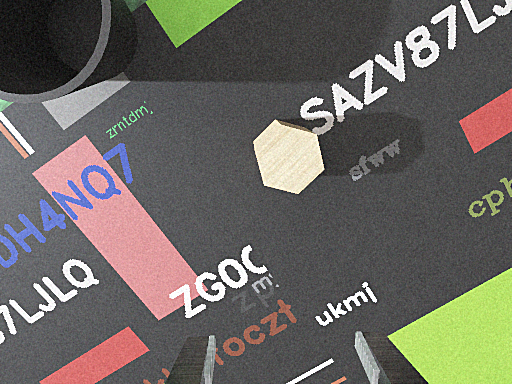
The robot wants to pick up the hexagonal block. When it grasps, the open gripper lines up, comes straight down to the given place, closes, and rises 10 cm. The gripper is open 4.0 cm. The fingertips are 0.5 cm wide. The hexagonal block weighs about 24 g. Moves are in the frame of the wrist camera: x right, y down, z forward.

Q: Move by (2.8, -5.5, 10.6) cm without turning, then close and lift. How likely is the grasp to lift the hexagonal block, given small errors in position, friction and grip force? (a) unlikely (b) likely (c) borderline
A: a
